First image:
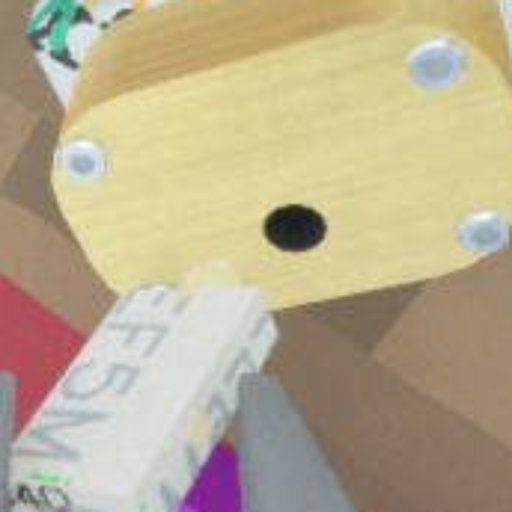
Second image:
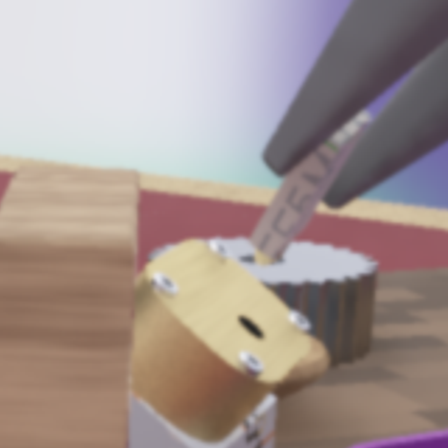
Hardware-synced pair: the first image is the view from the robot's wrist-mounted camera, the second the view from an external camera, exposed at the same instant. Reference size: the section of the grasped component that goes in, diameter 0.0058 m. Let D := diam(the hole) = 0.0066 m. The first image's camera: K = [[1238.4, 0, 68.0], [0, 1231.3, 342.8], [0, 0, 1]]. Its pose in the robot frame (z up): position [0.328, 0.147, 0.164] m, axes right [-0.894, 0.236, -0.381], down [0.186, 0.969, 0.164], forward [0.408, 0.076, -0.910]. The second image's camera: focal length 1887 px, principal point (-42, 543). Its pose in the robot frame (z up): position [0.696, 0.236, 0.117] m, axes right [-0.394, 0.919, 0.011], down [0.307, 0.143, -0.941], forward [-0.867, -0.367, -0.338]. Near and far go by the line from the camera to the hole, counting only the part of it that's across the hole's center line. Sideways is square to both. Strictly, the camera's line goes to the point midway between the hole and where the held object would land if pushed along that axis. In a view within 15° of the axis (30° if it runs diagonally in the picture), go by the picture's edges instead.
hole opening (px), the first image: (294, 228)
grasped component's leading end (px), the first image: (228, 270)
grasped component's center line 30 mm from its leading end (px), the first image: (81, 493)
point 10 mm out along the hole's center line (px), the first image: (290, 294)
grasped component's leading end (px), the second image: (261, 261)
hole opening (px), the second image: (251, 327)
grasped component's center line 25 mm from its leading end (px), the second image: (324, 154)
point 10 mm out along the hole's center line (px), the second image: (286, 287)
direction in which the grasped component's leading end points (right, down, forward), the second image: [-0.32, 0.63, 0.71]
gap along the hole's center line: 12 mm
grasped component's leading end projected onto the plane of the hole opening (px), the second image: (220, 309)
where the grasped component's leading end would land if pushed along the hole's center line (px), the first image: (237, 192)

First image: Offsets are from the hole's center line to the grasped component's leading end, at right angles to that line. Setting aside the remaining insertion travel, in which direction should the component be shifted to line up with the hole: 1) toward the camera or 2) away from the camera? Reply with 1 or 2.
2

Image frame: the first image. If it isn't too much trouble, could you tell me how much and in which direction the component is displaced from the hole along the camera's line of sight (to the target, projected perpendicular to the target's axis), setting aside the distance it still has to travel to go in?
4 mm toward the camera

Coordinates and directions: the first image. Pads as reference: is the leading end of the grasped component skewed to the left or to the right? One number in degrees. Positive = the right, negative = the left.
+28

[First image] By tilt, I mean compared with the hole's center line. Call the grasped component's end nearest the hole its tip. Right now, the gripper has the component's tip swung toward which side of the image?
Right

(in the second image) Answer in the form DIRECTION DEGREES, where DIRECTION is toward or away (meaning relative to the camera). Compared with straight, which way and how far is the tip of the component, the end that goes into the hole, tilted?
away 17
